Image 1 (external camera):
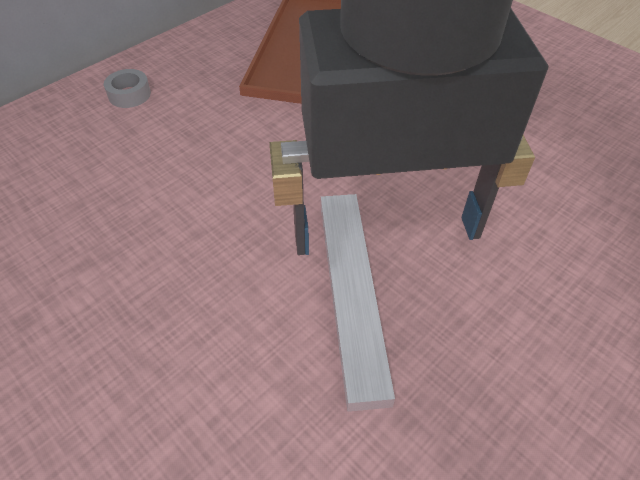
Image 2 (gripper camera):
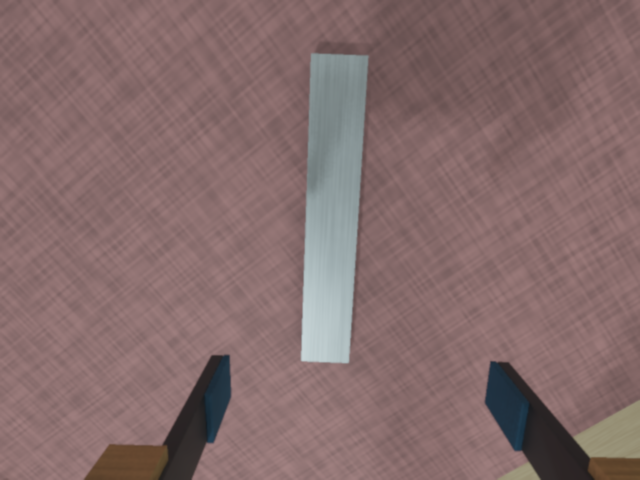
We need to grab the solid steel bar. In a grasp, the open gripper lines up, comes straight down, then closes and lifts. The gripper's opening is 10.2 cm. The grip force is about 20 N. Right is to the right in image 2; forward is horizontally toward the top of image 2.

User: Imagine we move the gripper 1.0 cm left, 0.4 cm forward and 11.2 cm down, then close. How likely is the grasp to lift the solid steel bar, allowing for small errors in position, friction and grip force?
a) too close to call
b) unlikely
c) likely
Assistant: a
